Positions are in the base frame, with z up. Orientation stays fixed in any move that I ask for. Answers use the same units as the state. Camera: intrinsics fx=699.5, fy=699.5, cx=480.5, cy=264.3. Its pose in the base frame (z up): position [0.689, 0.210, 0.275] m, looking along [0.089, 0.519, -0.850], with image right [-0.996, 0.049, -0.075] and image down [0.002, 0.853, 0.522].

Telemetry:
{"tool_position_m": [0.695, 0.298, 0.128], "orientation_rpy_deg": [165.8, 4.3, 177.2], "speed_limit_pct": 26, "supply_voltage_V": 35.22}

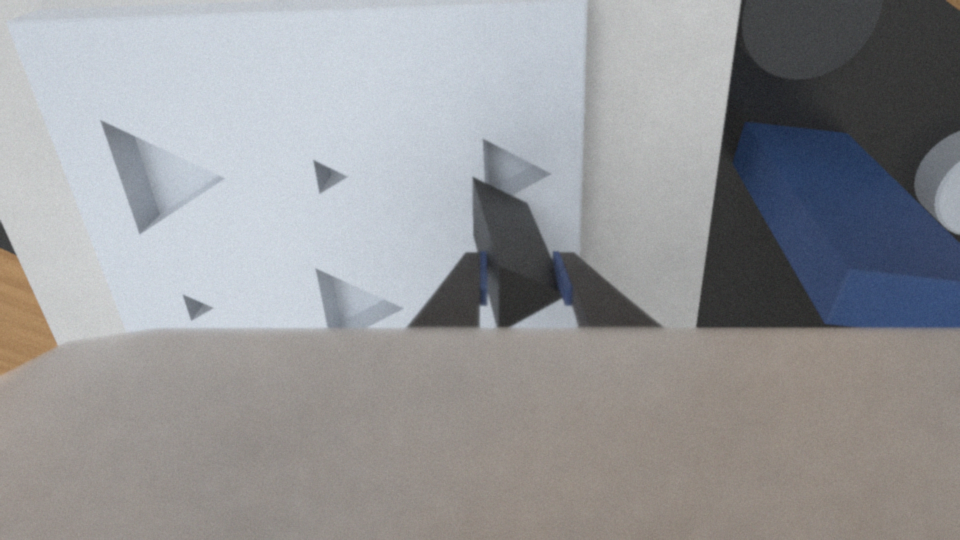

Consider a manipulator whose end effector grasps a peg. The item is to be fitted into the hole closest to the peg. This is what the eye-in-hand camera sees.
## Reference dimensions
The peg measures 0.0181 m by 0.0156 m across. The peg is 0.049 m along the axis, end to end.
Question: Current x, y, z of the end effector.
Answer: [0.695, 0.298, 0.128]
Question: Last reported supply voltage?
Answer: 35.22 V
